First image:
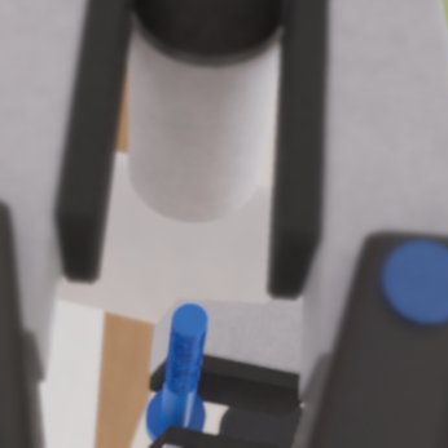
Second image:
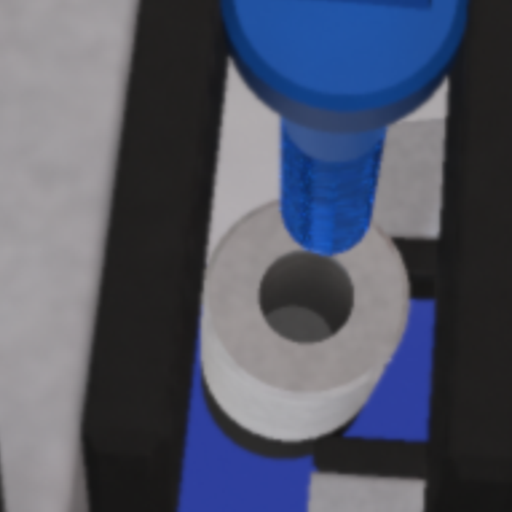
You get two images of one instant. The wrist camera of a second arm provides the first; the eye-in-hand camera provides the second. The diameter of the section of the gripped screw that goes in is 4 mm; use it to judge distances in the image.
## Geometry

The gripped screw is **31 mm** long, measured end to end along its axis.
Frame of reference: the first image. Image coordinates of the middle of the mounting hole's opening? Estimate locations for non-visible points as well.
x=194, y=168
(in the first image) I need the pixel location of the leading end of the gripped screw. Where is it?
x=190, y=319
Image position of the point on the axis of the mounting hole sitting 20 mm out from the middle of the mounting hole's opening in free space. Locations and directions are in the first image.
x=183, y=281
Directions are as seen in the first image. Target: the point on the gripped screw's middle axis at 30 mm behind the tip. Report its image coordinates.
x=175, y=420
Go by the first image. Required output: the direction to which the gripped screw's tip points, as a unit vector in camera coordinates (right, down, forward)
[0.13, -0.58, -0.81]
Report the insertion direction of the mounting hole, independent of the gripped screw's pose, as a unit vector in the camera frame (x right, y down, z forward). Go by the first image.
[0.11, -0.61, -0.79]
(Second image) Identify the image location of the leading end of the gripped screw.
x=326, y=211
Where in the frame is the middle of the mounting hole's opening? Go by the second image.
x=306, y=296
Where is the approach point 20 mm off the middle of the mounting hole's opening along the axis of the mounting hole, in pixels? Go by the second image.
x=325, y=225
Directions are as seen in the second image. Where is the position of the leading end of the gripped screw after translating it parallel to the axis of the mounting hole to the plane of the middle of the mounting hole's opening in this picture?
x=299, y=314
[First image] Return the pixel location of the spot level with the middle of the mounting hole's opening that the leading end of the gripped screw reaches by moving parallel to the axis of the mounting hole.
x=206, y=167
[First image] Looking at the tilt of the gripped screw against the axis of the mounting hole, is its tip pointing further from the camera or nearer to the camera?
Nearer
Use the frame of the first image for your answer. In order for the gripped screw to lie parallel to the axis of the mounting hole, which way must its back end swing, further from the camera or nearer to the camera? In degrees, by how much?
Nearer, 2 deg
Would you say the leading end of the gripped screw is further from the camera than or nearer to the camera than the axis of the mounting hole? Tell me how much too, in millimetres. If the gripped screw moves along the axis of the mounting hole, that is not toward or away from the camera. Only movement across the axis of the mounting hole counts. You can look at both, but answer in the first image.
0 mm
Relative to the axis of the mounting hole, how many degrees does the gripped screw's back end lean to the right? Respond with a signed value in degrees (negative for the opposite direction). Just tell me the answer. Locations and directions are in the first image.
-1
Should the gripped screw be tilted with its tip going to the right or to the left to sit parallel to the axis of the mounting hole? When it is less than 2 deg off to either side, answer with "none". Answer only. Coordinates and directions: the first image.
none
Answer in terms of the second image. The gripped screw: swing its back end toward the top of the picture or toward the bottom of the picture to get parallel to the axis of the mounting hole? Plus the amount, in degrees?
Down, 1 deg
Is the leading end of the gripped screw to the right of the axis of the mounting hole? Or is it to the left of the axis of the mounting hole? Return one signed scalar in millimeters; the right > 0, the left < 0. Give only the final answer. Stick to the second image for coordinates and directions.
0
